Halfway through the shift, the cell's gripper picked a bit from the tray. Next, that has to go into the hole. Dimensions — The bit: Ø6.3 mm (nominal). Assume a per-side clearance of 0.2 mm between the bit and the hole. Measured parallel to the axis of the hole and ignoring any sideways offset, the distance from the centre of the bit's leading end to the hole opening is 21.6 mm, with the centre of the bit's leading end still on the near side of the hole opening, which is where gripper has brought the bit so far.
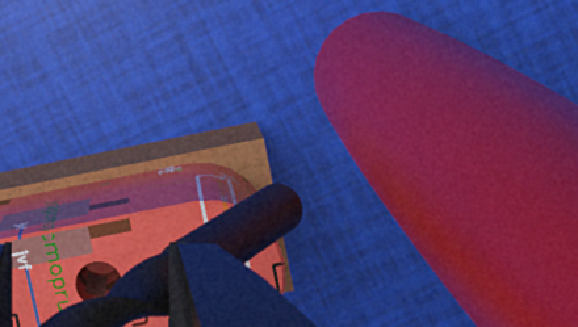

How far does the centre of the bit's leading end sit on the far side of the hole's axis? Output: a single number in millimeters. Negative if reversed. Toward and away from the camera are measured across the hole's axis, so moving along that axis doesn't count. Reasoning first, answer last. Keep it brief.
Leading end at (281, 206), hole at (98, 283)
Gap along the axis ≈ 21.6 mm
Pushed straight in, it lands at (265, 167)
Its miss has a component of 99.5 px to the near side
Scale that way ≈ 6.85 px/mm
Offset = 99.5 / 6.85 = 14.5 mm
Final answer: -14.5
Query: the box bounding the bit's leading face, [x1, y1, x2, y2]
[262, 186, 299, 225]
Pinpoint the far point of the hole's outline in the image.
(101, 306)
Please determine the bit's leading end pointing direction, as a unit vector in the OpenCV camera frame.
[0.51, -0.14, 0.85]
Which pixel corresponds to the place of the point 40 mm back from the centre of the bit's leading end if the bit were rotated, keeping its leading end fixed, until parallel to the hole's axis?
(325, 314)
